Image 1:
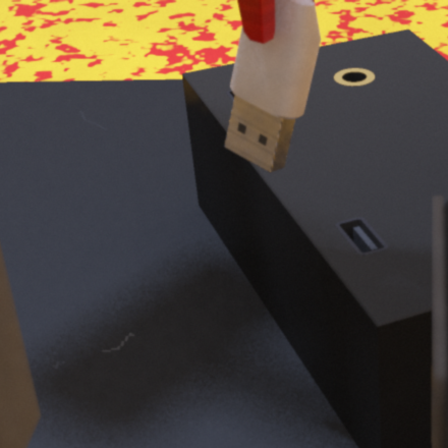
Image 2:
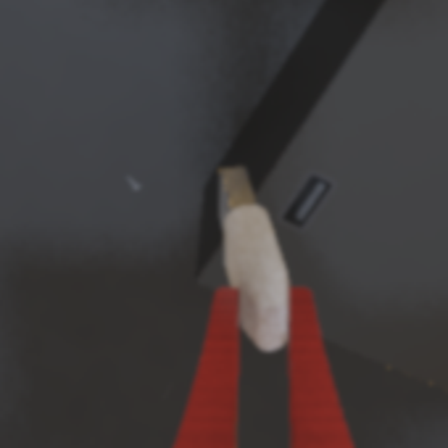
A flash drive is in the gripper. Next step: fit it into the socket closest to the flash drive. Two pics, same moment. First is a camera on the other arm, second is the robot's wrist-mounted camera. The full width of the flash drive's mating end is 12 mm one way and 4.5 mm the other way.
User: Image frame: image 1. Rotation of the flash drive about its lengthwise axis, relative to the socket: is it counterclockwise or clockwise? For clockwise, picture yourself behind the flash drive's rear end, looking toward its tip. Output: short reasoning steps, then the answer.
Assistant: Across its tip, its midline runs from (231, 144) to (277, 170)
Matched to the socket, that would run from (244, 143) to (264, 172)
So it's rolled about 30° counterclockwise
Final answer: counterclockwise
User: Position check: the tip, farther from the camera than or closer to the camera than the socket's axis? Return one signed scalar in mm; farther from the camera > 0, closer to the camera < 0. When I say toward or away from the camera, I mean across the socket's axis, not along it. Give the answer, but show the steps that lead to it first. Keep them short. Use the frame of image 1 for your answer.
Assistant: Image 1: tip at (254, 157), socket at (361, 235)
Image 2: tip at (232, 192), socket at (306, 201)
Let g be the gap along the axis, d the offset away from image 1's camera, and s the offset to the right in image 1
s ≈ -20.5 mm
In image 1 it looks 16.0 mm out along the axis: 0.84 g + 0.54 d + 0.03 s = 16.0
In image 2 it looks -2.5 mm out along the axis: 0.52 g - 0.49 d + 0.69 s = -2.5
Solving: g = 20.8 mm, d = -1.6 mm
Final answer: -1.6
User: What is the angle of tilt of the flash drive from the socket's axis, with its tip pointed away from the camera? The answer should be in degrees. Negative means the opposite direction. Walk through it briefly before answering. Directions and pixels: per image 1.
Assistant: If it were straight, the flash drive would be seen about 61° from end-on
It's seen about 65° from end-on
Its rear end leans 65 - 61 = 4° farther from the camera, so its tip points closer to the camera
Final answer: -4
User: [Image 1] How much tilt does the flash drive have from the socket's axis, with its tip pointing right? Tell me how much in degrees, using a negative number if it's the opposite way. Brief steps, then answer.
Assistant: Tip at (254, 157)
30 mm back along its center line: (285, 13)
If it were straight, that would be at (240, 12)
The difference has a component of 44.6 px right
At about 5.52 px/mm, that's 44.6 / 5.52 = 8.1 mm
Its rear end leans asin(8.1 / 30) = 16° that way, so its tip points left
Final answer: -16
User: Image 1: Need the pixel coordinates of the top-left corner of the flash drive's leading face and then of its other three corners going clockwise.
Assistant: (223, 147), (238, 142), (284, 168), (270, 173)
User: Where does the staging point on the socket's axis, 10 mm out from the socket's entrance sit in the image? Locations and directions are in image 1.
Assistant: (359, 194)
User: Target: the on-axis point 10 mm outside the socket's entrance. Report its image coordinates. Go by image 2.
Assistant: (308, 228)
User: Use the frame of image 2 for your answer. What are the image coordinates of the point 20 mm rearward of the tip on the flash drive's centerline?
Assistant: (254, 269)
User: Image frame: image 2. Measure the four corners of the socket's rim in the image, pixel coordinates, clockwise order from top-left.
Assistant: (312, 173), (333, 184), (301, 228), (280, 218)
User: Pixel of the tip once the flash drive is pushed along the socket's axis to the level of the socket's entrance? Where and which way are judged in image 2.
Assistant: (235, 138)
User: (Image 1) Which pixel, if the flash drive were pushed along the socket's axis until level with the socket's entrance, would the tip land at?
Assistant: (262, 246)
